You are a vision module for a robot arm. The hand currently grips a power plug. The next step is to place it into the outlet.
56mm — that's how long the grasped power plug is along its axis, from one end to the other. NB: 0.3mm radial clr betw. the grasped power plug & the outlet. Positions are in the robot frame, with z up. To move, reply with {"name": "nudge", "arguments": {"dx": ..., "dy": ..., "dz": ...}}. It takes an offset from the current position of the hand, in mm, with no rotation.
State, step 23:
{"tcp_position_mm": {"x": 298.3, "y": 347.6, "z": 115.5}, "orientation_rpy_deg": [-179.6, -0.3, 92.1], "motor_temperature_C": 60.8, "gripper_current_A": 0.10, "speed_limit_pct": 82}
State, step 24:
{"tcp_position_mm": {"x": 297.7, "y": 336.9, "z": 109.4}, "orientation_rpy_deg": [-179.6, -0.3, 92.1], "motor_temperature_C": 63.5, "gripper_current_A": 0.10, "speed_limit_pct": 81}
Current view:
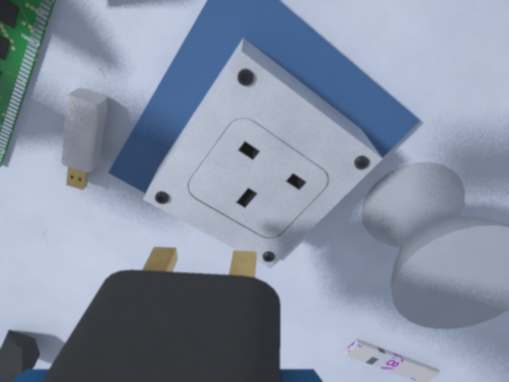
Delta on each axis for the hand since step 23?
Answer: {"x": -0.6, "y": -10.7, "z": -6.1}
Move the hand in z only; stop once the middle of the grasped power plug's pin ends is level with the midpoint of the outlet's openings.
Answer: {"name": "nudge", "arguments": {"dx": 0.0, "dy": 0.0, "dz": -41.5}}
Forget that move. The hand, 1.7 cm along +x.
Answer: {"name": "nudge", "arguments": {"dx": 17.0, "dy": 0.0, "dz": 0.0}}
